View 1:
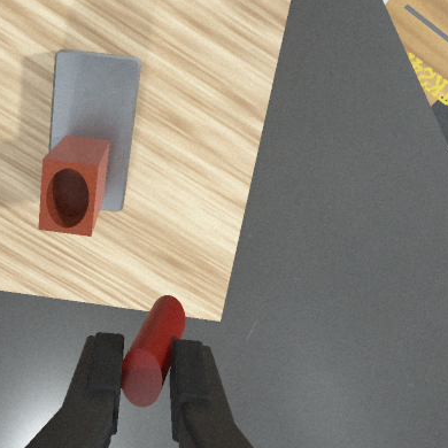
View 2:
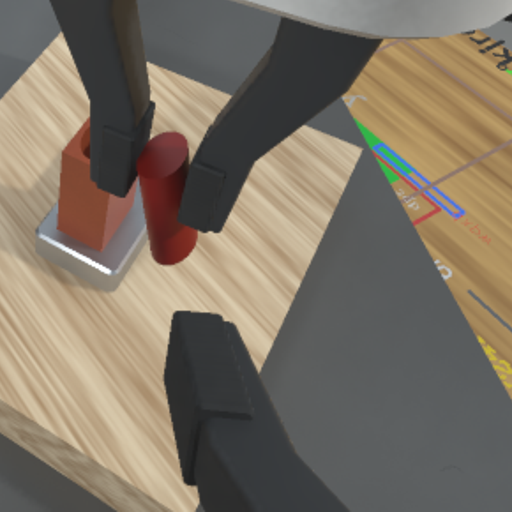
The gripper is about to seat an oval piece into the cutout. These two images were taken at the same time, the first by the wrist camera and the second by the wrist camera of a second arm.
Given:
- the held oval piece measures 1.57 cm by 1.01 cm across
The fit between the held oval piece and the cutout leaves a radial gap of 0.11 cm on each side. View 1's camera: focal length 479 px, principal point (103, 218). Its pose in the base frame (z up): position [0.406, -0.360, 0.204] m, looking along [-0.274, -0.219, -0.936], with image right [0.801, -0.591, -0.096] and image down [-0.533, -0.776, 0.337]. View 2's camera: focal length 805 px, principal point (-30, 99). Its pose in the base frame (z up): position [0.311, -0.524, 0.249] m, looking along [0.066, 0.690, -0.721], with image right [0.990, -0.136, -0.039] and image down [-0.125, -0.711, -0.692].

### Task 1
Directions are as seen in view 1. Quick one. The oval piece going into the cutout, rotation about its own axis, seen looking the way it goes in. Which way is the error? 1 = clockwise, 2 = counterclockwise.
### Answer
2
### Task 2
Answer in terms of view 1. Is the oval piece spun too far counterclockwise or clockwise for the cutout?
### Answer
Counterclockwise
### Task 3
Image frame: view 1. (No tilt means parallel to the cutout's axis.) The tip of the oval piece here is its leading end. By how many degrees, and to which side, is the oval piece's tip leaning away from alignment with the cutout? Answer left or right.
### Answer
14.5 degrees, right
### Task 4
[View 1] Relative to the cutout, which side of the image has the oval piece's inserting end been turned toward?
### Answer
Right
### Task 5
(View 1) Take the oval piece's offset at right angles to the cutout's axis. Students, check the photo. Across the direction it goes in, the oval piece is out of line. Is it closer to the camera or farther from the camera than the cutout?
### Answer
Farther
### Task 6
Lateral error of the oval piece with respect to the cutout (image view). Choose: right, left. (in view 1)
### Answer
Right
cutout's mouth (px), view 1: (67, 198)
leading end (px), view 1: (167, 320)
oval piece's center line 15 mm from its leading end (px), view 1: (154, 348)
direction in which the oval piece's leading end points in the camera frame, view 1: [0.34, -0.29, 0.90]
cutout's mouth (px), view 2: (105, 138)
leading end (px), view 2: (174, 240)
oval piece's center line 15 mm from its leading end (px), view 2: (168, 196)
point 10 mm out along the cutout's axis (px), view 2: (107, 114)
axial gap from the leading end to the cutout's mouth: 10.7 mm
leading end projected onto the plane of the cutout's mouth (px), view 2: (168, 265)
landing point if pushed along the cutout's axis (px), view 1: (166, 301)
